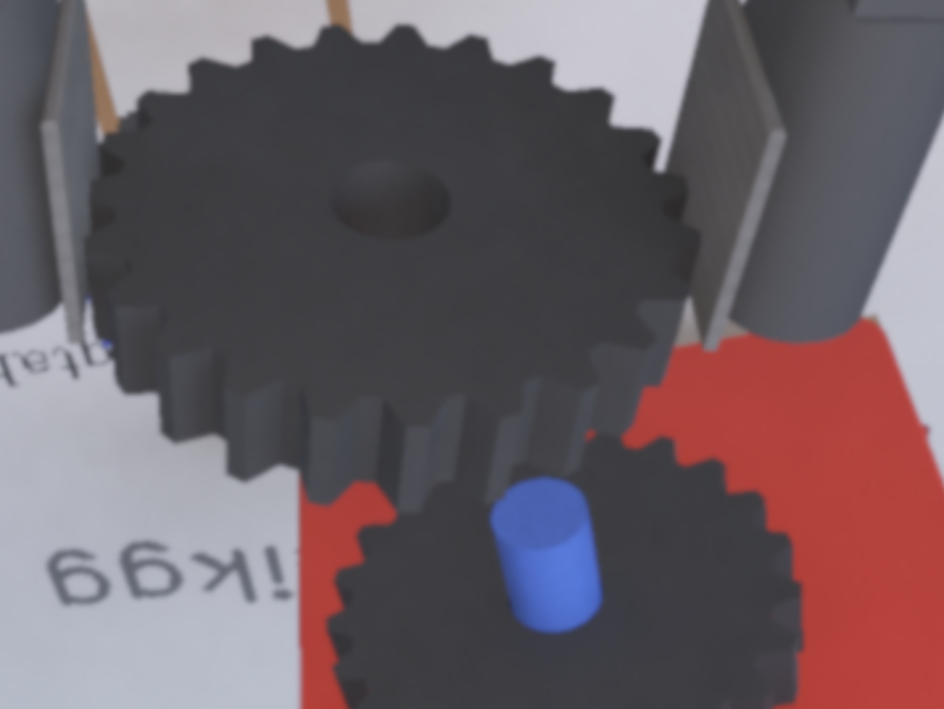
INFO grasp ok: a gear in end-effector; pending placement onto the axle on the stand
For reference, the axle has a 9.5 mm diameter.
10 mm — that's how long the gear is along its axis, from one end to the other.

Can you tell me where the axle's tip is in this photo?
x=539, y=513
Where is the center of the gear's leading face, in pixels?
x=382, y=287
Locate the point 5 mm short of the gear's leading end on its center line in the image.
x=386, y=243
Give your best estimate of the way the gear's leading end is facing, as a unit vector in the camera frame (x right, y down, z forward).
[-0.02, 0.63, 0.77]
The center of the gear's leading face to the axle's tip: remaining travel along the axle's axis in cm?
3.3 cm
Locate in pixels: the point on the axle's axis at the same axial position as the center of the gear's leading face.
x=488, y=261
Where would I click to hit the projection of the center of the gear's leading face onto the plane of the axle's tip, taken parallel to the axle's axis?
x=448, y=535
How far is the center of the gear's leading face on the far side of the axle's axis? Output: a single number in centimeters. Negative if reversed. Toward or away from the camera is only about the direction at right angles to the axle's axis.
0.0
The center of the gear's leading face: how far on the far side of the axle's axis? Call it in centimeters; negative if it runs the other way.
0.0
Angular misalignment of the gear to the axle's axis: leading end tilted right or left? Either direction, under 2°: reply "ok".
left
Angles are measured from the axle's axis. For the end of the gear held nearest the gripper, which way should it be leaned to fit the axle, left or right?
left
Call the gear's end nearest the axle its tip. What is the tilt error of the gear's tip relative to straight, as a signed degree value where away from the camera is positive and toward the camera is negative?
+5°
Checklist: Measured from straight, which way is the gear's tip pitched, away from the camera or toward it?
The tip is pitched 5° away from the camera.
